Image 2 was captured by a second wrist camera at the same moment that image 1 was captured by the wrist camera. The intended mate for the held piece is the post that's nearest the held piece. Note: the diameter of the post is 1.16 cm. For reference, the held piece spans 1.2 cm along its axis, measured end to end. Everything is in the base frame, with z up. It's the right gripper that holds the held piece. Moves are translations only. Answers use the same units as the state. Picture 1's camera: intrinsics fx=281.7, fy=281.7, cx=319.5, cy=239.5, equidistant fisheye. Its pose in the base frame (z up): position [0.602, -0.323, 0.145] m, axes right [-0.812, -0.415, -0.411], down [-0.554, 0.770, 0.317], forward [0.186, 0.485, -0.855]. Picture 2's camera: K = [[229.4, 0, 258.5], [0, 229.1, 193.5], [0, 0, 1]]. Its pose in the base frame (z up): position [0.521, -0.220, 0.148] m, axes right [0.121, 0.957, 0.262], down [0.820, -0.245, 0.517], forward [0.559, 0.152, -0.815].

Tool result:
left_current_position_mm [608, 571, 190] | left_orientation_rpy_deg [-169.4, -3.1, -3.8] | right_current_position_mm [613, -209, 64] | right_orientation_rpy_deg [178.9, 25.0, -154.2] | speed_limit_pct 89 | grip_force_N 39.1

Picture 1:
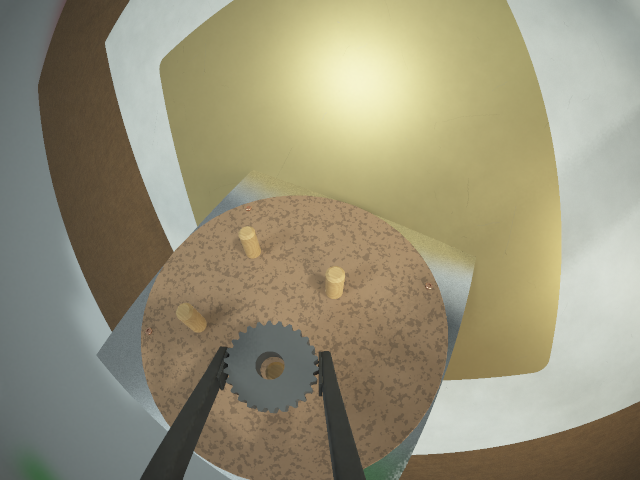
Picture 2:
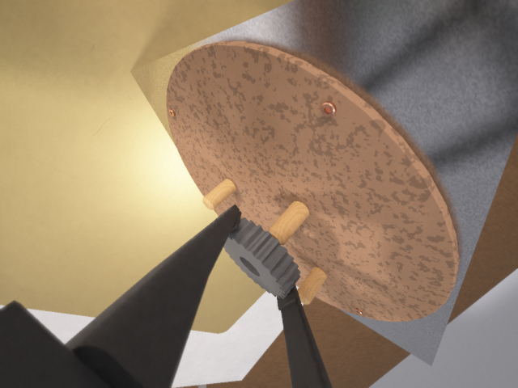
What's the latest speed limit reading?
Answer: 89%

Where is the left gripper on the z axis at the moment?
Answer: 190

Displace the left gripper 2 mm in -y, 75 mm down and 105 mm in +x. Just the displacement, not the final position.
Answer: [105, -2, -75]
